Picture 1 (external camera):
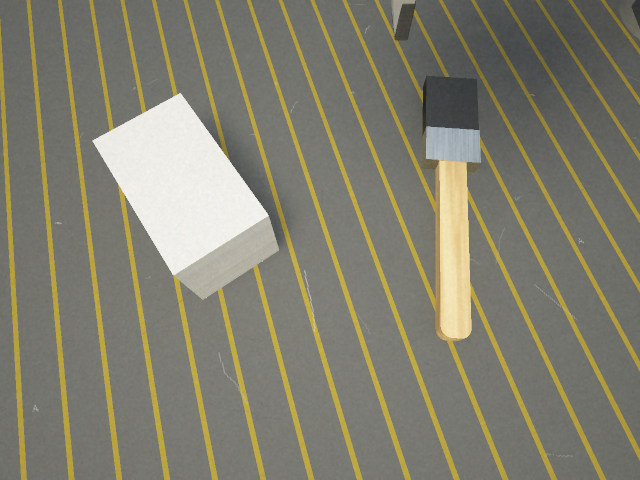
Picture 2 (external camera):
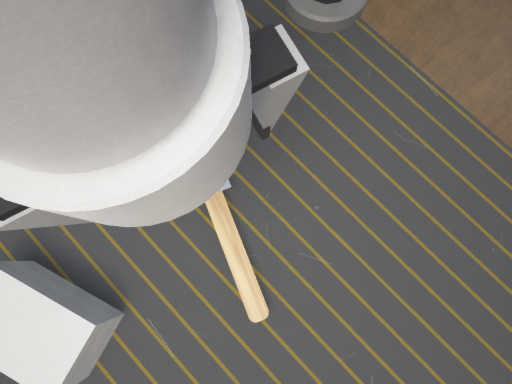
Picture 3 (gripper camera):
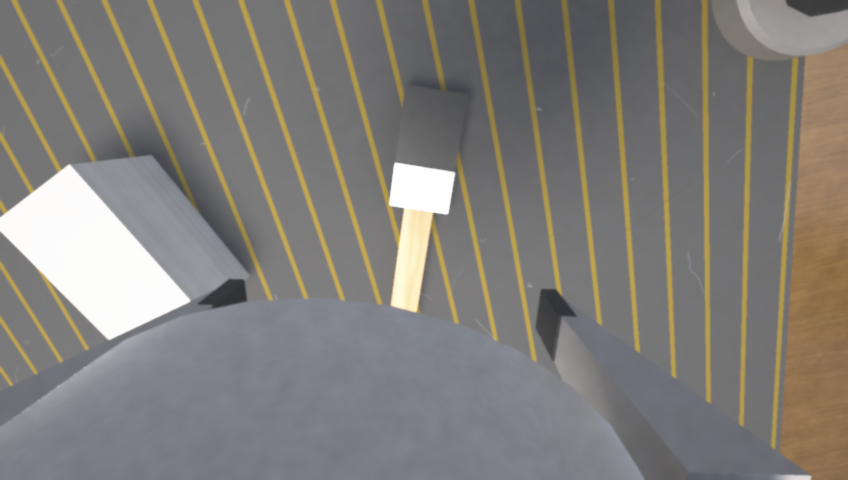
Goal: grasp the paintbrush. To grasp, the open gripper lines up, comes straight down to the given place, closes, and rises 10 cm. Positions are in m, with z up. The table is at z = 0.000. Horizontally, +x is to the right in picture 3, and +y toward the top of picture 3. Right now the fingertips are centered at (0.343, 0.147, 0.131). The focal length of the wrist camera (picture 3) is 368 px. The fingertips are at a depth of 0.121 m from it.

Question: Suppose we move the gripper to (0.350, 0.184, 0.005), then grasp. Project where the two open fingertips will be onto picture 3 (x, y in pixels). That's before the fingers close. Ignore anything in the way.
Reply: (345, 153) and (497, 158)

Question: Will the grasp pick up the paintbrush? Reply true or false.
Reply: true
